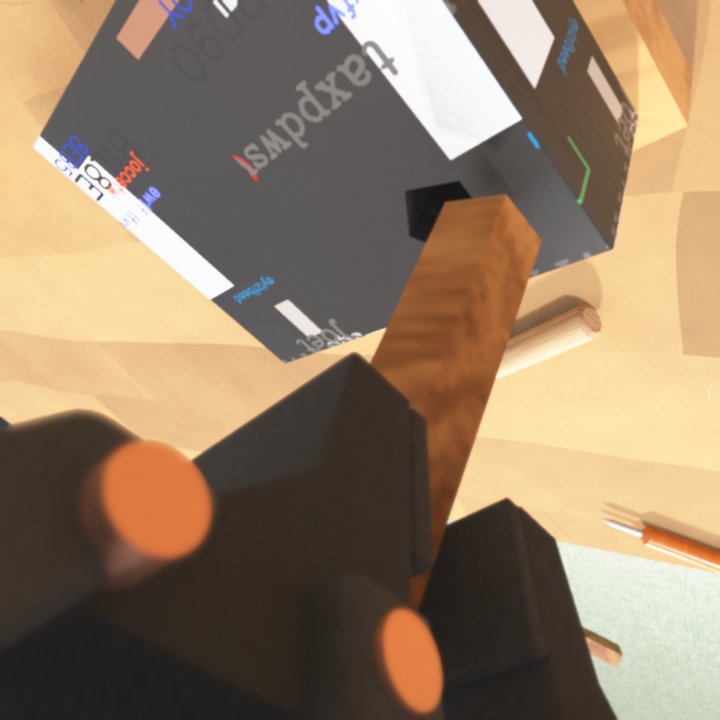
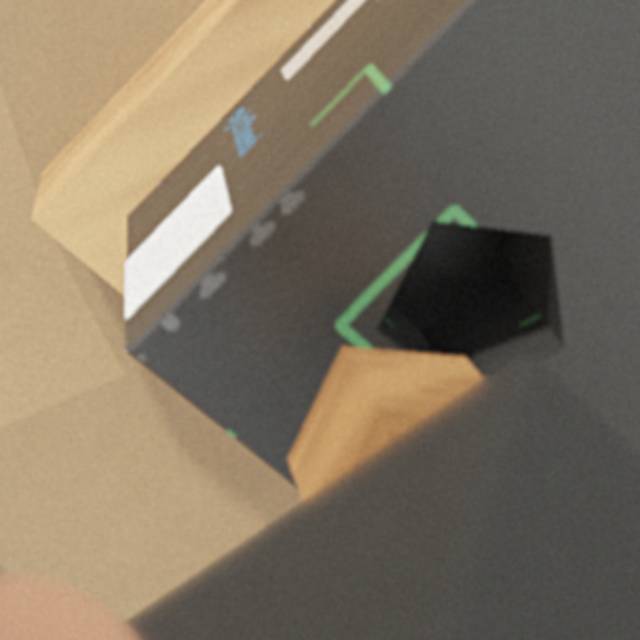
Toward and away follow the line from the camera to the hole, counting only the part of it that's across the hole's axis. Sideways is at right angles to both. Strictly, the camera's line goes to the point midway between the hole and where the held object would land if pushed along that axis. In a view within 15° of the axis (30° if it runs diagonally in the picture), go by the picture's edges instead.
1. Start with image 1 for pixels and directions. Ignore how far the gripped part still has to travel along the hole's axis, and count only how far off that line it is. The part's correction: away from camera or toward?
Away from the camera.
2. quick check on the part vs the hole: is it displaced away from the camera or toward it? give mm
toward the camera, 7.0 mm
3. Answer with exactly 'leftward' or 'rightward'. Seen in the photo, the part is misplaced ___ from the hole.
rightward
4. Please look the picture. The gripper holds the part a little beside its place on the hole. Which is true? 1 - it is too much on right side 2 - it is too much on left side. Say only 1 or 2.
1
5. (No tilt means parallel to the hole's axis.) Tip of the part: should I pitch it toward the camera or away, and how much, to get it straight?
Away, 4°
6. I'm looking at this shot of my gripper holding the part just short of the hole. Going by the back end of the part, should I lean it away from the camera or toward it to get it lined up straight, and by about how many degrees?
Toward the camera, 4°
